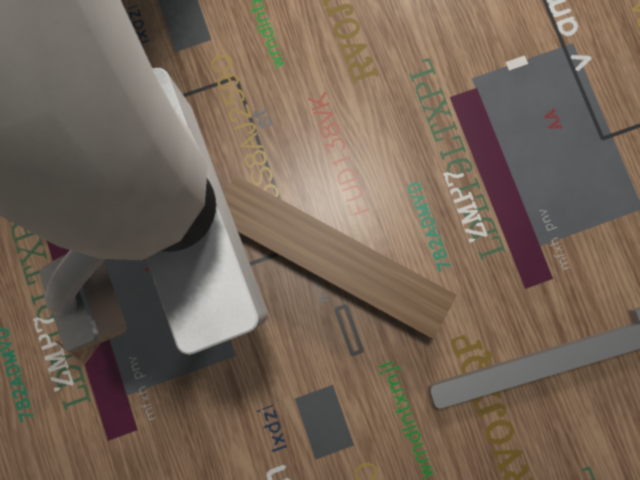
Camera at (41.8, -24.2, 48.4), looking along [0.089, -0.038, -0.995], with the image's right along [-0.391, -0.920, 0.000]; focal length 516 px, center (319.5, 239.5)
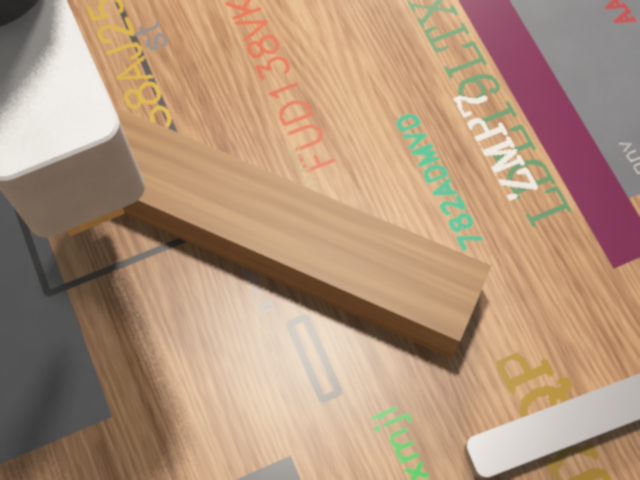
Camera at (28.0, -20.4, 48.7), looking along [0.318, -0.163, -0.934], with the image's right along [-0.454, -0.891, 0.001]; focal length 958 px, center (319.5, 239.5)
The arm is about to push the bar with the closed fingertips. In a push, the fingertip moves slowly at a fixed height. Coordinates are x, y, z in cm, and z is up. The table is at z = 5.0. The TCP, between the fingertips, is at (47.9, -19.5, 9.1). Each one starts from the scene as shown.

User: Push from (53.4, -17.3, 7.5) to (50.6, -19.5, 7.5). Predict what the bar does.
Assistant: It slides along with almost no turn.

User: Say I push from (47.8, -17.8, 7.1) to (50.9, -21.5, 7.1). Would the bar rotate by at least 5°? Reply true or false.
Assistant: true

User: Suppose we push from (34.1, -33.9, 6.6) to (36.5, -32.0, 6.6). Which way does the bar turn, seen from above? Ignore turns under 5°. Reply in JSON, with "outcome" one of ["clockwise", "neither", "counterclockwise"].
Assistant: {"outcome": "neither"}

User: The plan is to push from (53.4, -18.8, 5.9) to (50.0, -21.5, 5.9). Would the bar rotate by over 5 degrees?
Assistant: No
